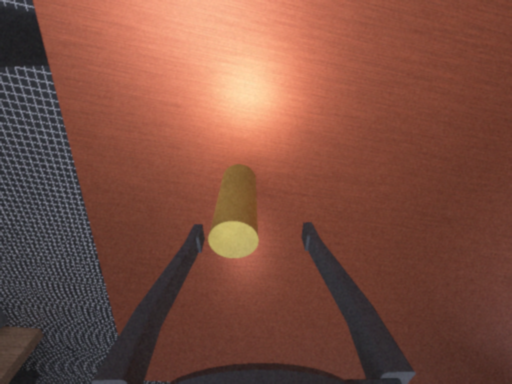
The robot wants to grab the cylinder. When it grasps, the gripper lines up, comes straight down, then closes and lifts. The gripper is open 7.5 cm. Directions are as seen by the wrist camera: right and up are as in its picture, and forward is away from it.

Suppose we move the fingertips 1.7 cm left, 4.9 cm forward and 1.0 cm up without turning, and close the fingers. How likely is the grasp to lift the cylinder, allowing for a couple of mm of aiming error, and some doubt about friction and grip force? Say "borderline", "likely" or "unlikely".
likely

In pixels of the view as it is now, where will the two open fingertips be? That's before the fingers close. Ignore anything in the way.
(198, 212) and (274, 210)

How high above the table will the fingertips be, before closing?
7.0 cm

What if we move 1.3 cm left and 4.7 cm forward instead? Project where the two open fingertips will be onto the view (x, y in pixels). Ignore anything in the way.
(201, 222) and (278, 221)

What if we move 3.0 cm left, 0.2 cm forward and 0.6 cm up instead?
(165, 223) and (262, 221)
